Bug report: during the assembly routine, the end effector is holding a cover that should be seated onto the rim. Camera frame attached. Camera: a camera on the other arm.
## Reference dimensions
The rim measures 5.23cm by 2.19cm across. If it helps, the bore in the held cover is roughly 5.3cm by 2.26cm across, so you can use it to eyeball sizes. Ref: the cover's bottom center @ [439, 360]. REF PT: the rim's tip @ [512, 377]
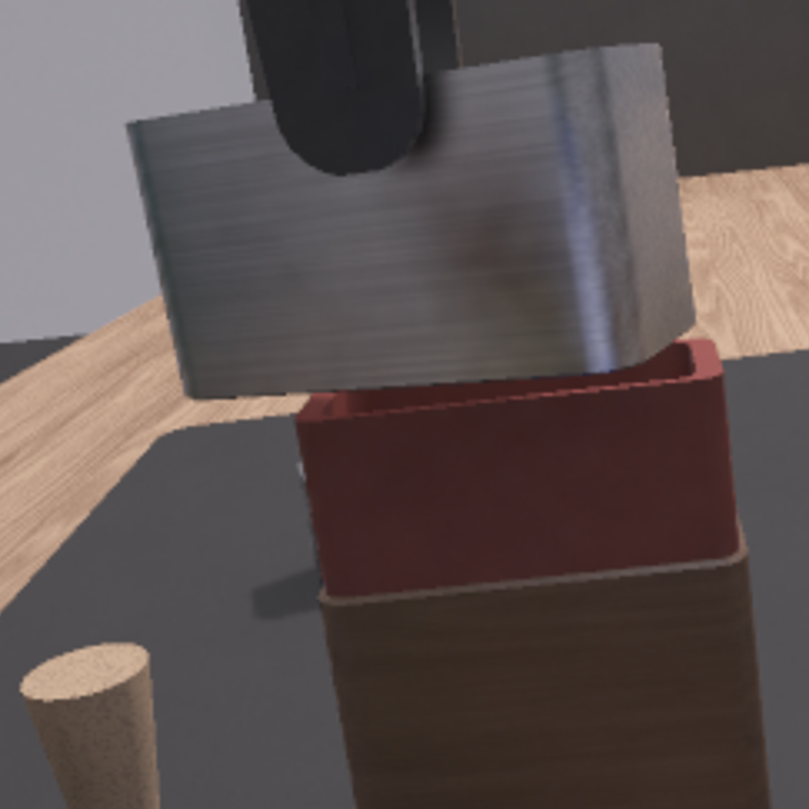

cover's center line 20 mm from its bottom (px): [408, 185]
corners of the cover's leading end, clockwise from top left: [164, 403], [292, 350], [708, 317], [634, 373]
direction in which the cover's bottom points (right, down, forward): [0.14, 0.97, 0.22]
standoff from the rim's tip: 7 mm
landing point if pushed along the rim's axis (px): [447, 417]
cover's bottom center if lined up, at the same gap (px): [505, 325]
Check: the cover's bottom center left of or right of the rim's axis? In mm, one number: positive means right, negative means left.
-8
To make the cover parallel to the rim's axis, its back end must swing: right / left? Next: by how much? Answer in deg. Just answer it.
right, 2 degrees
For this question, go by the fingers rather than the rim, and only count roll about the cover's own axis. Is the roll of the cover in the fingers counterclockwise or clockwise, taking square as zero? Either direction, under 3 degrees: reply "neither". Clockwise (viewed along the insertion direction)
clockwise
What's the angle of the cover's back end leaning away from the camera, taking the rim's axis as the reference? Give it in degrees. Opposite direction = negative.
2
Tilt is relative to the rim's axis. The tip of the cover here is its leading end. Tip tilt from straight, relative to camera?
2° toward the camera.
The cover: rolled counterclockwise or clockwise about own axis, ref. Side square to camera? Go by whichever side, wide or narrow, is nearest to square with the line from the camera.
clockwise
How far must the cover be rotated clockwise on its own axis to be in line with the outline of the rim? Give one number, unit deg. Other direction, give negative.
-20
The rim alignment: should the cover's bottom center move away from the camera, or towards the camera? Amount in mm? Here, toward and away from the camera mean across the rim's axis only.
away, 15 mm
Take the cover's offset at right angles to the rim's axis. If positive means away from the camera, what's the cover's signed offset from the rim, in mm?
-15 mm
